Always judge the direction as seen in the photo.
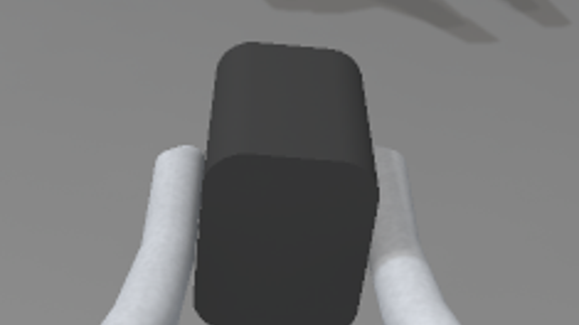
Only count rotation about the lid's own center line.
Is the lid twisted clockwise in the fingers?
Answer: Yes
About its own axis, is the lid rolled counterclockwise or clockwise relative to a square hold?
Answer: Clockwise
